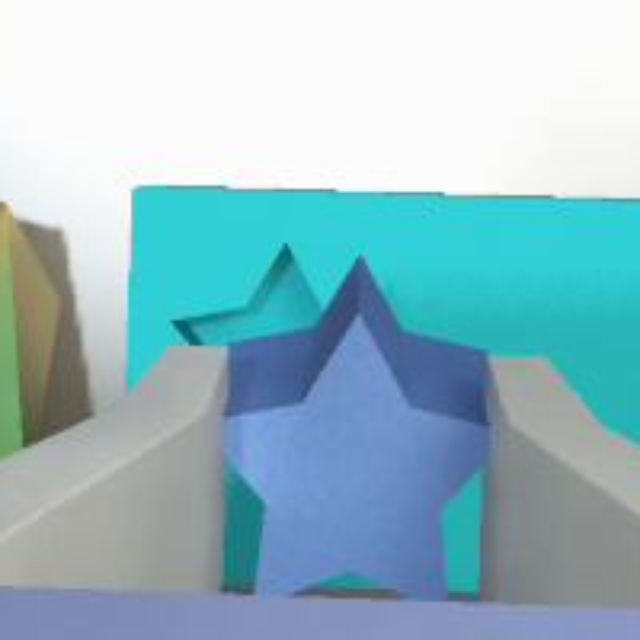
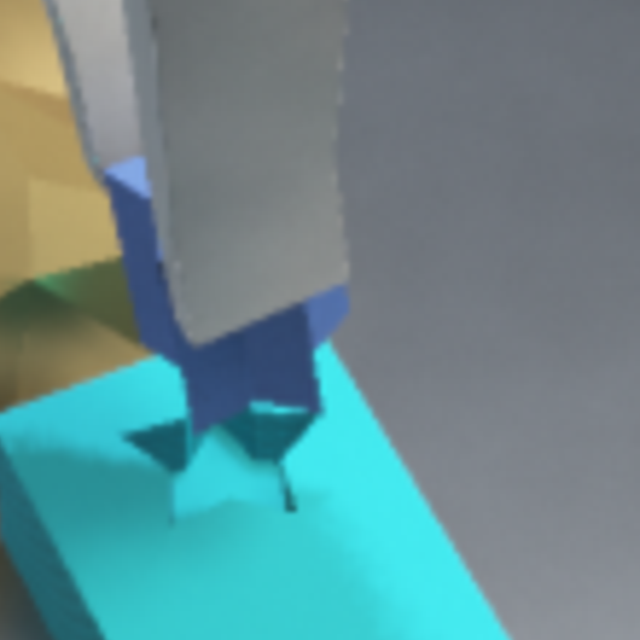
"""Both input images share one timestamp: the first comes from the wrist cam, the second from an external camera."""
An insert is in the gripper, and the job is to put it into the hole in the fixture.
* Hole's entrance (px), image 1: (282, 362)
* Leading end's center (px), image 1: (356, 388)
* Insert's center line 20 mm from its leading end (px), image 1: (355, 430)
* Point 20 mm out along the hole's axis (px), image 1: (276, 379)
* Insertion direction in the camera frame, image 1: [0.01, 0.05, 1.00]
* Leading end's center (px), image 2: (249, 354)
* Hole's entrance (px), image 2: (223, 451)
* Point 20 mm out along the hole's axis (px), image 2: (219, 365)
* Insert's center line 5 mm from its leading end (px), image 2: (245, 333)
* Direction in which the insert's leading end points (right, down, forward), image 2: [0.16, 0.64, 0.75]
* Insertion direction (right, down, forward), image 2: [0.07, 0.67, 0.74]
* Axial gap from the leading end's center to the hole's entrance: 32.5 mm
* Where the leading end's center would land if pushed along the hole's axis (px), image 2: (255, 496)
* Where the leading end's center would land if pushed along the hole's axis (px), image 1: (355, 358)
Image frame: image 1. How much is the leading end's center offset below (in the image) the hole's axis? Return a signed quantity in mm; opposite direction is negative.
-0.5
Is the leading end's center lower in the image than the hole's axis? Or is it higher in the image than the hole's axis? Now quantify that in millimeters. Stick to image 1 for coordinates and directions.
0.5 mm higher
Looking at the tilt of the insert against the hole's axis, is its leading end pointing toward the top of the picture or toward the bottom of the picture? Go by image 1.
Up
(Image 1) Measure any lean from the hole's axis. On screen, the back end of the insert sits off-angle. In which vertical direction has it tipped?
Down
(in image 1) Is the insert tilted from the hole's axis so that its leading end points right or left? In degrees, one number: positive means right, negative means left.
+1
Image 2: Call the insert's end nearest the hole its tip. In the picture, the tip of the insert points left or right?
right
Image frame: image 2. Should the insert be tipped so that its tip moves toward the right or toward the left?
Its tip should move toward the left.
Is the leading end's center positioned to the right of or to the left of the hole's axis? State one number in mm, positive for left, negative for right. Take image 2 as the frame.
-4.3
